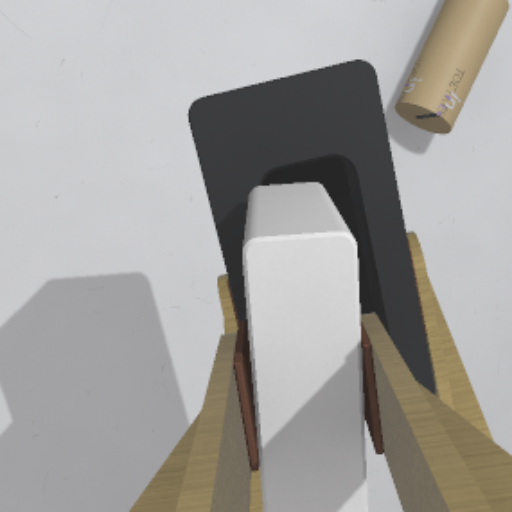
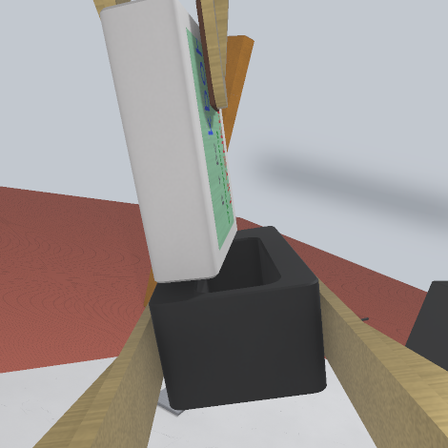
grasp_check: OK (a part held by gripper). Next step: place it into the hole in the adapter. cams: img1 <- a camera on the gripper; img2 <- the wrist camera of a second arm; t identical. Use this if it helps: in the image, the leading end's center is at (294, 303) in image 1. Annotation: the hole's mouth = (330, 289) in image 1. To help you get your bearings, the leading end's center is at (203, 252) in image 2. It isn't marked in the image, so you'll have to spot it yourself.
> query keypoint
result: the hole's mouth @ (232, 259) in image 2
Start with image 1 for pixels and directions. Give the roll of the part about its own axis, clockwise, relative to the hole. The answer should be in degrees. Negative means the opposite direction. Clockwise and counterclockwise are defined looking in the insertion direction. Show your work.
Across its leading end, its midline runs from (260, 305) to (328, 301)
Matched to the hole, that would run from (261, 311) to (327, 295)
So it's rolled about 9° clockwise
So: 9
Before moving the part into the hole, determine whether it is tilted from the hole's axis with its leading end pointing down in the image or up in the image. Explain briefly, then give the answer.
Leading end at (294, 303)
50 mm back along its center line: (305, 378)
If it were straight, that would be at (303, 370)
The difference has a component of 7.1 px down in the image
At about 5.31 px/mm, that's 7.1 / 5.31 = 1.3 mm
Its tail end leans asin(1.3 / 50) = 1° that way, so its leading end points up in the image
So: Up
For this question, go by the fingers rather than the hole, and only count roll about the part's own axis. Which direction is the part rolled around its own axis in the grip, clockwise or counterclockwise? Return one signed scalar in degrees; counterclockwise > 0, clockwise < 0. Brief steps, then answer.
Across its leading end, its midline runs from (260, 305) to (328, 301)
Square in the fingers, that would run from (260, 308) to (328, 298)
So it's rolled about 4° clockwise
So: -4
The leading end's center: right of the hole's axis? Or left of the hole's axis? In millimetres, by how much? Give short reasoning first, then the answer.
Leading end at (294, 303), hole at (330, 289)
Gap along the axis ≈ 3.8 mm
Pushed straight in, it lands at (293, 299)
Its miss has a component of 36.6 px left
Scale that way ≈ 4.09 px/mm
Offset = 36.6 / 4.09 = 8.9 mm
So: 8.9 mm left
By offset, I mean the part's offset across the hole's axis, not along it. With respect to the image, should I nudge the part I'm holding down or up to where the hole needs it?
up
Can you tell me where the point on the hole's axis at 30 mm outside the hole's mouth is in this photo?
(341, 322)
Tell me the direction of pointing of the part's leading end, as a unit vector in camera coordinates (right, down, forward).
[-0.01, -0.29, 0.96]
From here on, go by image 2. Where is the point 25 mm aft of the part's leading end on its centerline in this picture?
(190, 174)
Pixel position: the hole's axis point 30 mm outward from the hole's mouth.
(219, 165)
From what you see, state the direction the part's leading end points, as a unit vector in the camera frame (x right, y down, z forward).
[0.15, 0.93, 0.32]
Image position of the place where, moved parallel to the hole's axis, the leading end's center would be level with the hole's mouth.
(204, 263)
